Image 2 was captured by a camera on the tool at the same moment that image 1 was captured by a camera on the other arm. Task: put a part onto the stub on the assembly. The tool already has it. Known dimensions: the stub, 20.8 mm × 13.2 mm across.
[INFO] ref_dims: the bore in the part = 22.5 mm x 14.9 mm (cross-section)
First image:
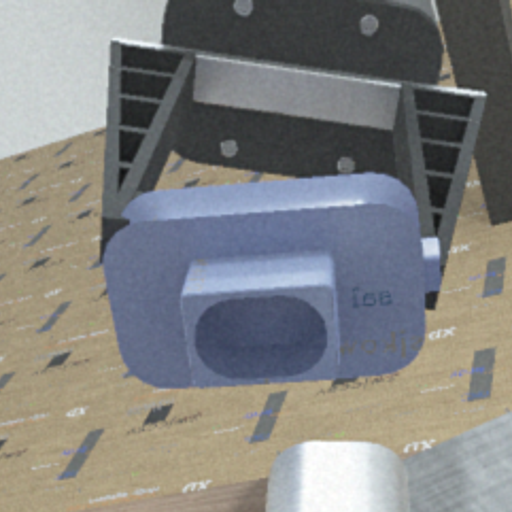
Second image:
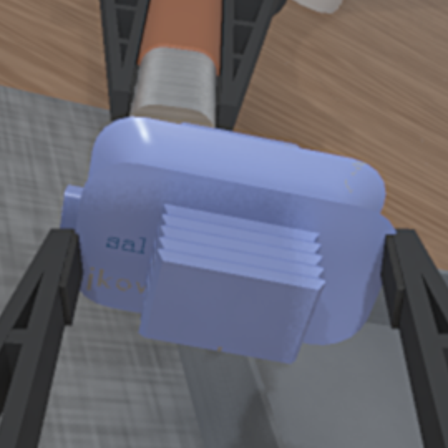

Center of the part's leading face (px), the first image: [260, 338]
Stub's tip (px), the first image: [337, 480]
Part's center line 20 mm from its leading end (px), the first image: [267, 289]
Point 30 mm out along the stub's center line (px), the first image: [339, 385]
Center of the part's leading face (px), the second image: [230, 169]
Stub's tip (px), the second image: [170, 130]
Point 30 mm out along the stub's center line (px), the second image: [162, 200]
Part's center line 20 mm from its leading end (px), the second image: [230, 225]
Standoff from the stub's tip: 29 mm
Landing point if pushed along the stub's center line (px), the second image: [231, 103]
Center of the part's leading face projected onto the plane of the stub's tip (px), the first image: [247, 426]
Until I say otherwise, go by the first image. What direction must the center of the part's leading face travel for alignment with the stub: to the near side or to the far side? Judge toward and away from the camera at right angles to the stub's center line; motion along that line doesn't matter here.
Far side
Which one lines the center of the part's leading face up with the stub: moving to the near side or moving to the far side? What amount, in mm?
Far side, 8 mm
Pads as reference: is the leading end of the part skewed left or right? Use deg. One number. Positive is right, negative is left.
0.0
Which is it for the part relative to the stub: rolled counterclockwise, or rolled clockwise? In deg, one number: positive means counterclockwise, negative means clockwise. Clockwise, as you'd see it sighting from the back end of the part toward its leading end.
-4.2
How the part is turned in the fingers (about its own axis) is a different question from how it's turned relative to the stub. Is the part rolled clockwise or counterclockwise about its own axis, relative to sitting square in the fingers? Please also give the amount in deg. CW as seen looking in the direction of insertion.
Clockwise, 13.1 degrees
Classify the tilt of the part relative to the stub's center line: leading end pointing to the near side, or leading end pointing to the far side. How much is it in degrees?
0.0 degrees
